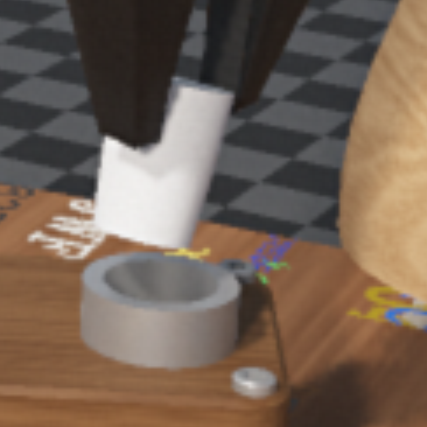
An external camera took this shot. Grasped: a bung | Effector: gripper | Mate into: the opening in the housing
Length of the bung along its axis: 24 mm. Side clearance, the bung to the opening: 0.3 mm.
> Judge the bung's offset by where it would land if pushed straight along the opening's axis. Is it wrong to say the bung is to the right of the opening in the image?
Yes
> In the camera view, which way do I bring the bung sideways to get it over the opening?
To the right
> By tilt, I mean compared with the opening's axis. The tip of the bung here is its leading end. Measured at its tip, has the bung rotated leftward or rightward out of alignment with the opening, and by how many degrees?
Leftward, 10°
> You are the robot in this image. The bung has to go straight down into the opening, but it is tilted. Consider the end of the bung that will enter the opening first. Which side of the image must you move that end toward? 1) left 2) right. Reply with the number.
2
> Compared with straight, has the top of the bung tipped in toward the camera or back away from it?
It has tipped 14 degrees back away from the camera.
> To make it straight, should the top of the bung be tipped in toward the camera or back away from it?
It should be tipped 14 degrees in toward the camera.
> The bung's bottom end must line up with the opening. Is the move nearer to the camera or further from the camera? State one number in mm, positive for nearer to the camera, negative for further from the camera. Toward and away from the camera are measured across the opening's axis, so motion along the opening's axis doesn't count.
-1.9
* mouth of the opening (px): (160, 281)
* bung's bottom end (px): (141, 235)
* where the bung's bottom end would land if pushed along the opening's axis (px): (139, 284)
